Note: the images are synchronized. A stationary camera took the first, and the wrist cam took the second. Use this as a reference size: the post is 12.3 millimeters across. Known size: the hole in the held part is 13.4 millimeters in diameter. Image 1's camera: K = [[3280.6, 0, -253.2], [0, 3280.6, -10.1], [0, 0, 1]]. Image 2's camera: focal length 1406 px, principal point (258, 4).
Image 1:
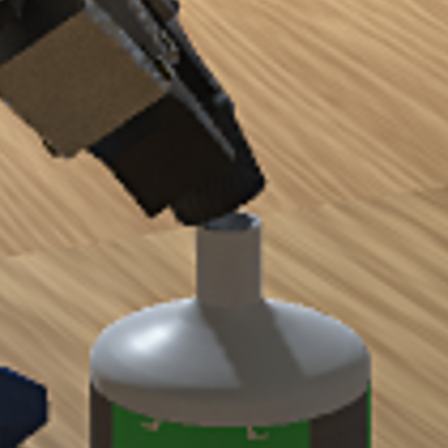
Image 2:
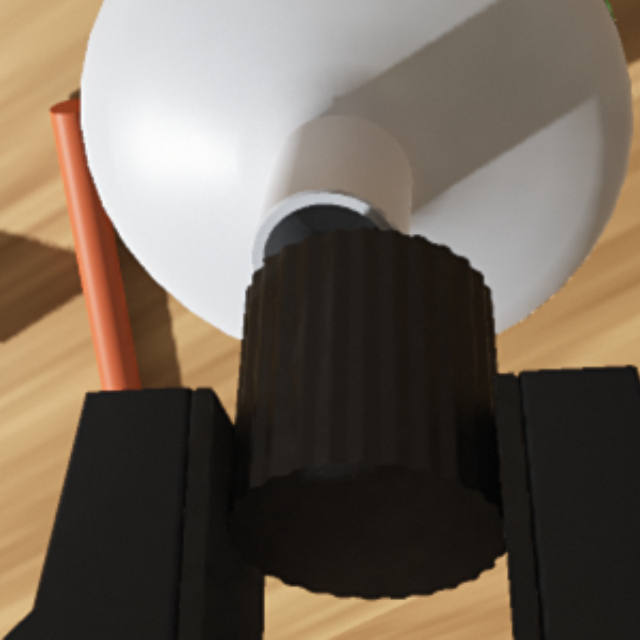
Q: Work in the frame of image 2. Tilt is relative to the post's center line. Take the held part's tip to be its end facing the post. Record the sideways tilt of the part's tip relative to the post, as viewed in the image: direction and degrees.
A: Left, 5°

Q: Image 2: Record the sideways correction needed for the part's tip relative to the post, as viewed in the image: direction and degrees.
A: Right, 5°

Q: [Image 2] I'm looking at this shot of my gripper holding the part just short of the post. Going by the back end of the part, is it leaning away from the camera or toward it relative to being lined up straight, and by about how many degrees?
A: Away from the camera, 24°

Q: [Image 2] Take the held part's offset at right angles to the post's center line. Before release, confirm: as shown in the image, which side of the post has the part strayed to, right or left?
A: Right
